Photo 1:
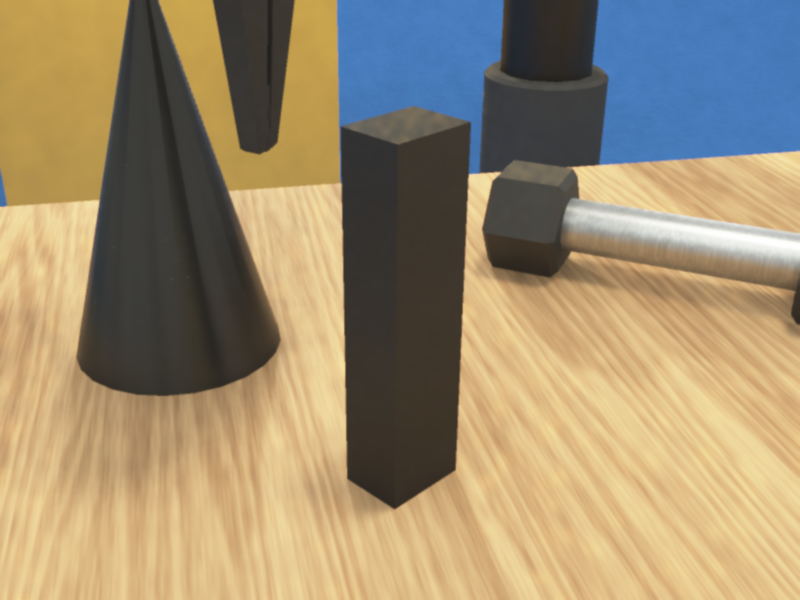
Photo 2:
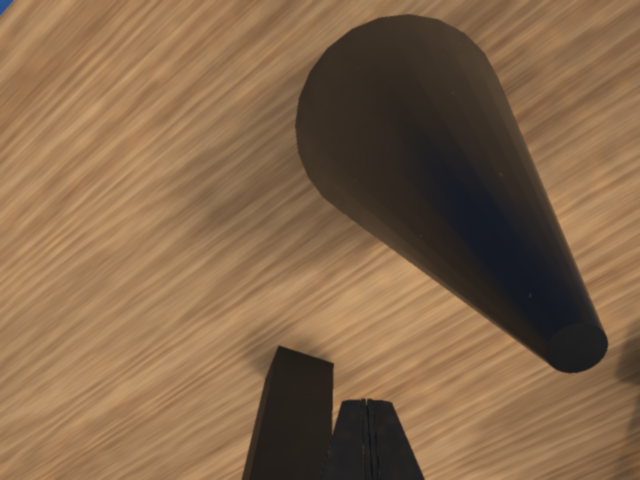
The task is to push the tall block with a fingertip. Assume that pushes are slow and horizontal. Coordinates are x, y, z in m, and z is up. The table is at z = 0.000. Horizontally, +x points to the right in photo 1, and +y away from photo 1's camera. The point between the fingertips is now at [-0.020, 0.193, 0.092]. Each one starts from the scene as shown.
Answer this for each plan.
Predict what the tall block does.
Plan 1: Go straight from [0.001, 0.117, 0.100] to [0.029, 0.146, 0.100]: It starts to tip over.
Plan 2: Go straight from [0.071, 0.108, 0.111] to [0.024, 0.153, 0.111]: It starts to tip over.
